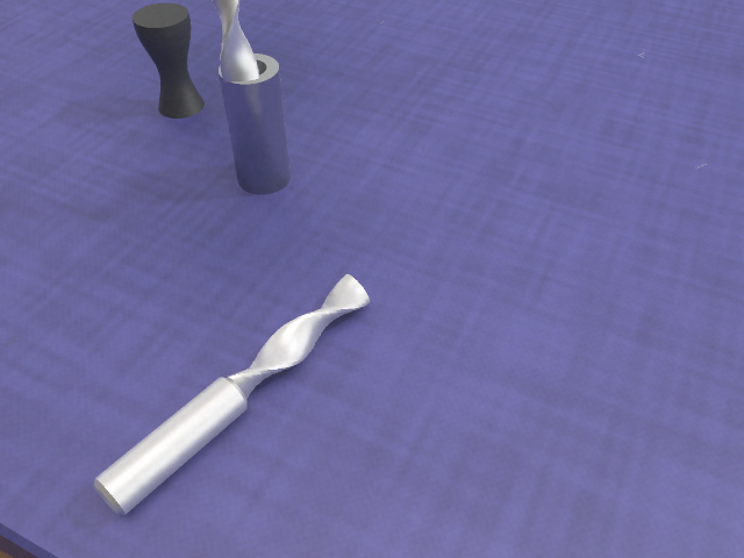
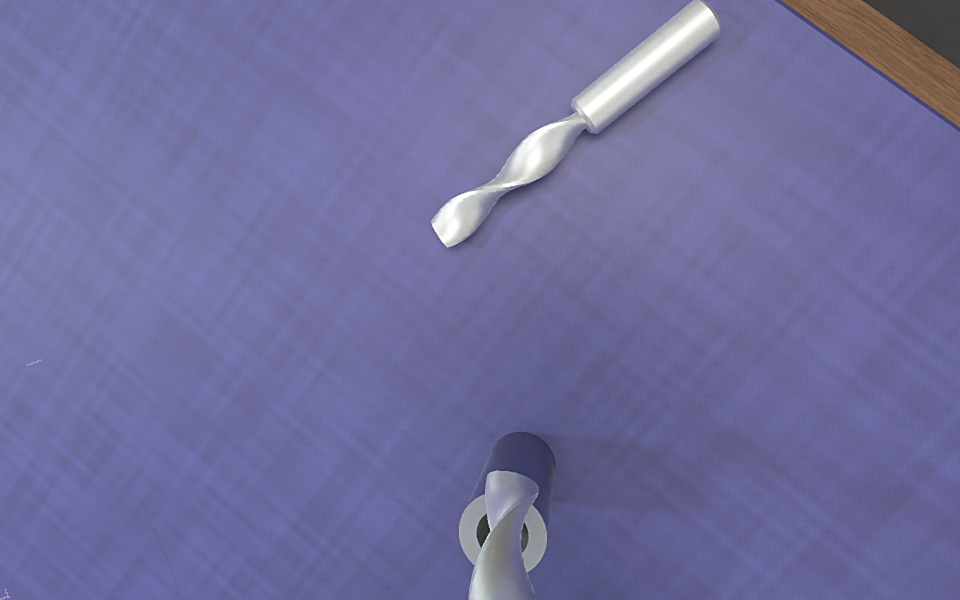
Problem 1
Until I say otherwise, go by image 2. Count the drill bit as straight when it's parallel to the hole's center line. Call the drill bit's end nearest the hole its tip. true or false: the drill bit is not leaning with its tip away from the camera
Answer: true
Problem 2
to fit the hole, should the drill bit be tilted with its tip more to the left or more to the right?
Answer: right
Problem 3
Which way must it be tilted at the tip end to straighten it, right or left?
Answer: right
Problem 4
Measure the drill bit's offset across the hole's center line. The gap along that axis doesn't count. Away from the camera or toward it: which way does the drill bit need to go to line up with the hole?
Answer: away
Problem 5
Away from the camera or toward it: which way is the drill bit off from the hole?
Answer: toward
